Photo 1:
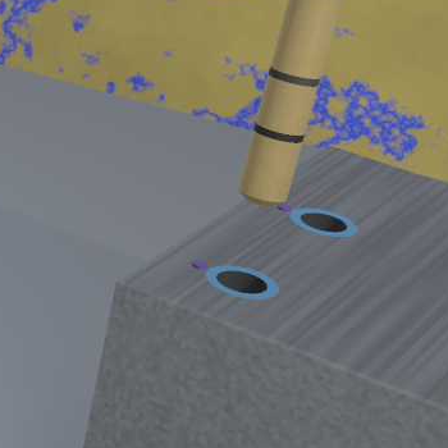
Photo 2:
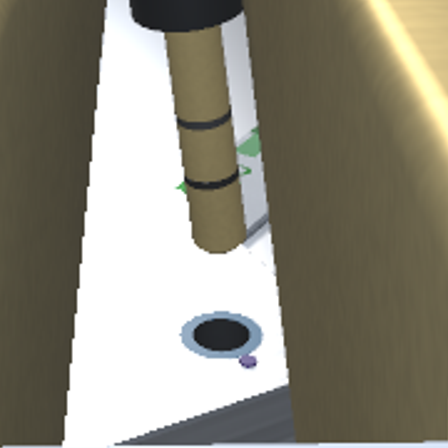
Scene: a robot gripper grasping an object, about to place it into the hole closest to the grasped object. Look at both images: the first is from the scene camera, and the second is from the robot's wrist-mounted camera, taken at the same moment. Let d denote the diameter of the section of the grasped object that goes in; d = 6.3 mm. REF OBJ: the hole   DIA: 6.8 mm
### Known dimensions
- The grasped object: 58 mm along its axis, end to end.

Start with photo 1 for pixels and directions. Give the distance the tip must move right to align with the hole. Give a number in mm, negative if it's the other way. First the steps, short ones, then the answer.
Tip at [260, 200], hole at [241, 282]
Gap along the axis ≈ 11.8 mm
Pushed straight in, it lands at [241, 281]
Its miss has a component of 0.1 px left
Scale that way ≈ 7.71 px/mm
Offset = 0.1 / 7.71 = 0.0 mm
Answer: 0.0

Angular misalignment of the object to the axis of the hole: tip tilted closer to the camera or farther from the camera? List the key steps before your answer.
If it were straight, the object would be seen about 69° from end-on
It's seen about 76° from end-on
Its rear end leans 76 - 69 = 7° farther from the camera, so its tip points closer to the camera
Answer: Closer

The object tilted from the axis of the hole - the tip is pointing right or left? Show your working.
Tip at [260, 200]
20 mm back along its center line: [300, 52]
If it were straight, that would be at [293, 56]
The difference has a component of 5.8 px right
At about 8.1 px/mm, that's 5.8 / 8.1 = 0.7 mm
Its rear end leans asin(0.7 / 20) = 2° that way, so its tip points left
Answer: Left

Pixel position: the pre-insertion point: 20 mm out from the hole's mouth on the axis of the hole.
[273, 143]

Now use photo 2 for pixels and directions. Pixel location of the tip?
[220, 243]

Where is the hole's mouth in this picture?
[221, 334]

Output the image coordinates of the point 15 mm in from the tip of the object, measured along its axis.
[205, 127]

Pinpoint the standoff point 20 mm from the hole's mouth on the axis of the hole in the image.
[220, 178]

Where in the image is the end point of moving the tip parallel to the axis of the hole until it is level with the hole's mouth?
[220, 335]

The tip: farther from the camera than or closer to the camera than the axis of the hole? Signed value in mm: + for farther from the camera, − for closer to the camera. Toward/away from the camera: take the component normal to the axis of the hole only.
-0.1

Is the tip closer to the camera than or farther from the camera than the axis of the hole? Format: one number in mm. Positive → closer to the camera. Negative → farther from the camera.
0.1
